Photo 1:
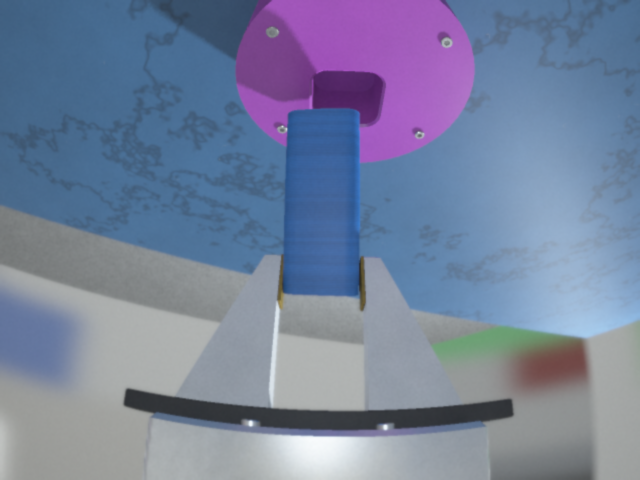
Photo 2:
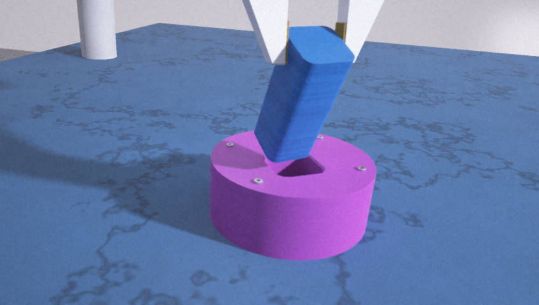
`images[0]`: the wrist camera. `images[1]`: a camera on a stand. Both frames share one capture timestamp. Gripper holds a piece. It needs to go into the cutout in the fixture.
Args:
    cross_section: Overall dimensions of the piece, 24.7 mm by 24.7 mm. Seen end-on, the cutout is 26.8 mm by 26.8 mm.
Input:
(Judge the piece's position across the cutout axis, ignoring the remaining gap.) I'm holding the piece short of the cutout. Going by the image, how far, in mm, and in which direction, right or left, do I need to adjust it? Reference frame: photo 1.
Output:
8 mm, right
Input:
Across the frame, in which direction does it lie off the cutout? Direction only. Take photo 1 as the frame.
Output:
left
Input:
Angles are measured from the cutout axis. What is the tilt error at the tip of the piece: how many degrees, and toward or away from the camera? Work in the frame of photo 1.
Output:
27° toward the camera
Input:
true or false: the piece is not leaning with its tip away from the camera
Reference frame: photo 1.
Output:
true
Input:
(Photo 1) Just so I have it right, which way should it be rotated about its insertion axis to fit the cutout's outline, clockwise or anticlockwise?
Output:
Clockwise
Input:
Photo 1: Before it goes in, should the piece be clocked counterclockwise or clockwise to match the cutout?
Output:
clockwise
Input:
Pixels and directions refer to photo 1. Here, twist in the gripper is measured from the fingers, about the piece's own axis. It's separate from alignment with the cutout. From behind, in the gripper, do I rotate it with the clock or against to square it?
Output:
with
